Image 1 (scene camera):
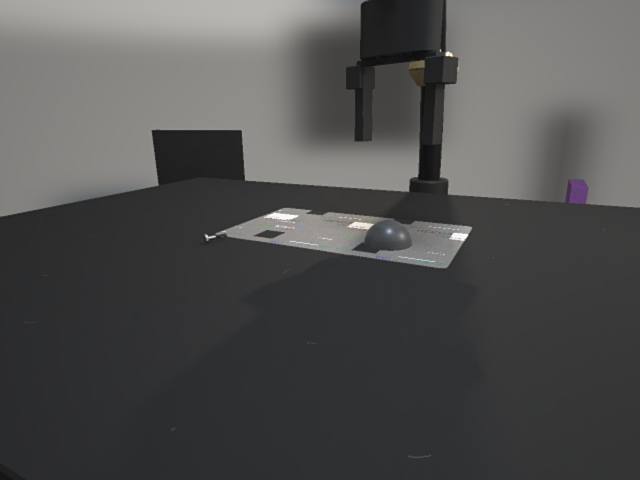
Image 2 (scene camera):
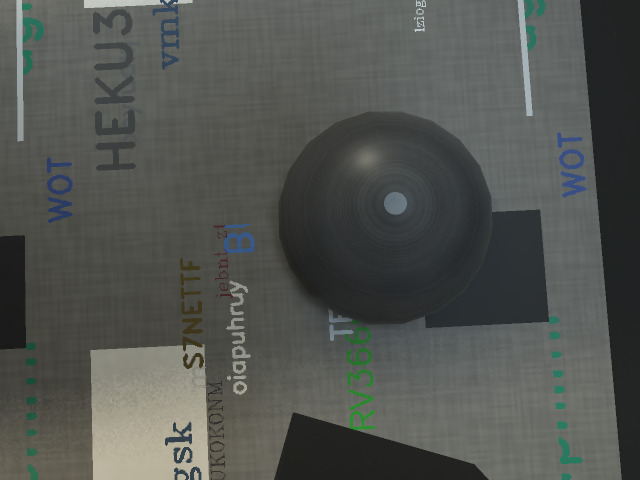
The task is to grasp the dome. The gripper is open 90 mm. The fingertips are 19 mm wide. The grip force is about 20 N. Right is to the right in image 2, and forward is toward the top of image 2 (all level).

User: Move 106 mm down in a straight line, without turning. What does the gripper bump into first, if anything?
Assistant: Nothing
